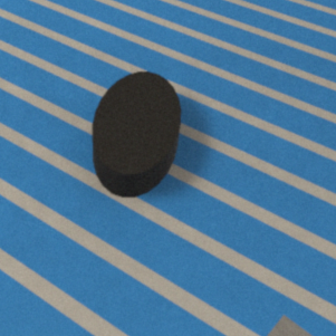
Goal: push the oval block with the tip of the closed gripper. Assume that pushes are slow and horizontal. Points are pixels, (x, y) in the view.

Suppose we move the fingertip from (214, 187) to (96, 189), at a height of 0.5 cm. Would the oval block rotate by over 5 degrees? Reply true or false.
true
